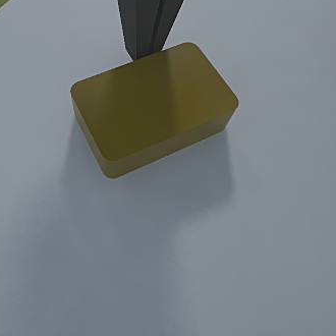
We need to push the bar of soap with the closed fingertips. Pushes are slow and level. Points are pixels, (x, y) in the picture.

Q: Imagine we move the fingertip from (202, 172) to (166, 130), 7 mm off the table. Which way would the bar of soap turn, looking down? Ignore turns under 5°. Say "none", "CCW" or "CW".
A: none
